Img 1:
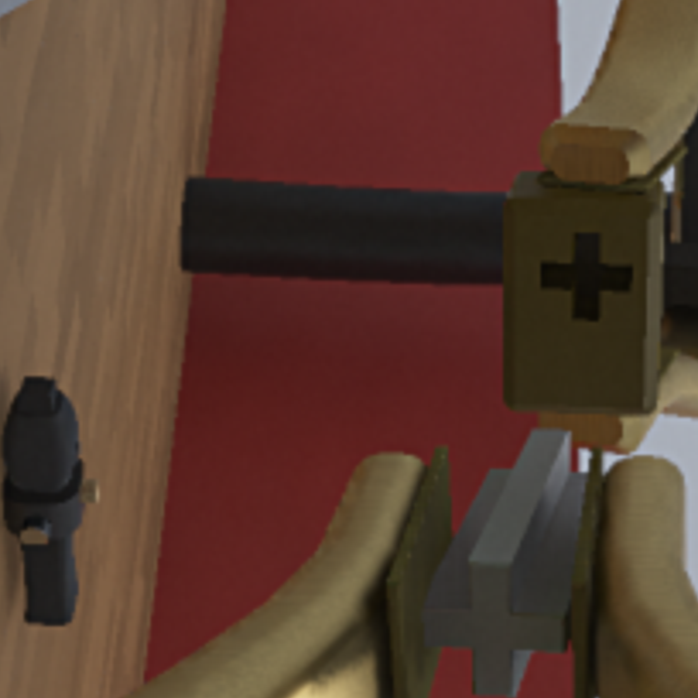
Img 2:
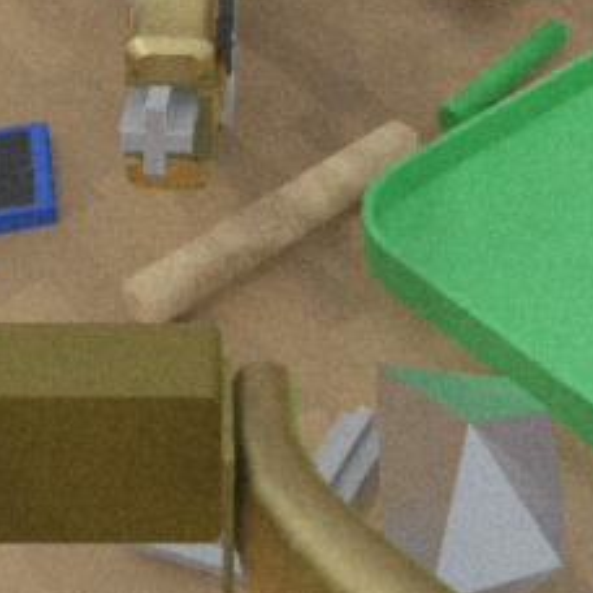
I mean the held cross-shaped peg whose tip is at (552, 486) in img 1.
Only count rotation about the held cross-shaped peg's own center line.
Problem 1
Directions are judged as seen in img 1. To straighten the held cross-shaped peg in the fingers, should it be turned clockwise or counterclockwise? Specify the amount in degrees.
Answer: 0°
